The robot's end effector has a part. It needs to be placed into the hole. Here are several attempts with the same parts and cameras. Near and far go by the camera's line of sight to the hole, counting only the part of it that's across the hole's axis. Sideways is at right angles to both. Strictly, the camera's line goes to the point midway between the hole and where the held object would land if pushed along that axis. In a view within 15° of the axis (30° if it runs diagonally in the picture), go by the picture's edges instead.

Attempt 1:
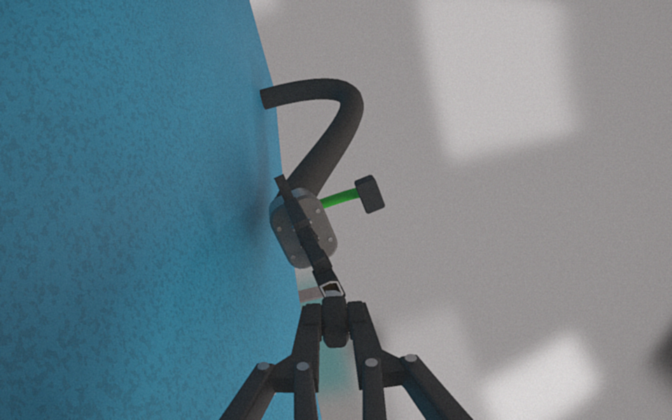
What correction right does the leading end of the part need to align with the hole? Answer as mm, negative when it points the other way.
+1
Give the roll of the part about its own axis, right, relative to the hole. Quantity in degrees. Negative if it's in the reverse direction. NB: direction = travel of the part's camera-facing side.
+19
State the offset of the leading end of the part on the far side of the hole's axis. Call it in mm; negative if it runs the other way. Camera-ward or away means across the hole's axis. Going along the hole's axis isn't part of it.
-2
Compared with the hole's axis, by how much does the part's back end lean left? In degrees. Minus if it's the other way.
+12

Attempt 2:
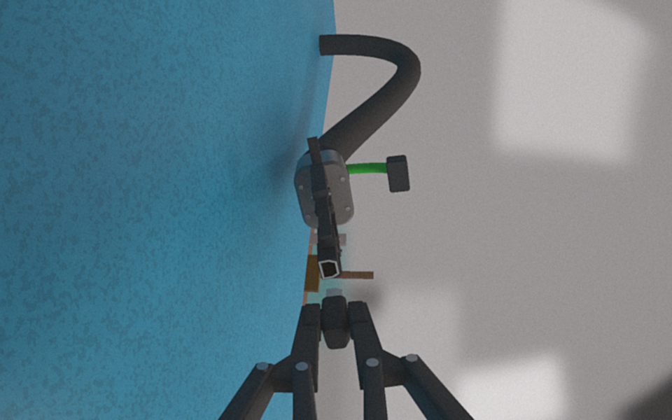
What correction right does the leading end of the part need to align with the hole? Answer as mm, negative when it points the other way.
-2
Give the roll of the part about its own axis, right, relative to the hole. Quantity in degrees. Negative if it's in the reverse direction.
+1
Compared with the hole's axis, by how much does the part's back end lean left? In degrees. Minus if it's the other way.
+4
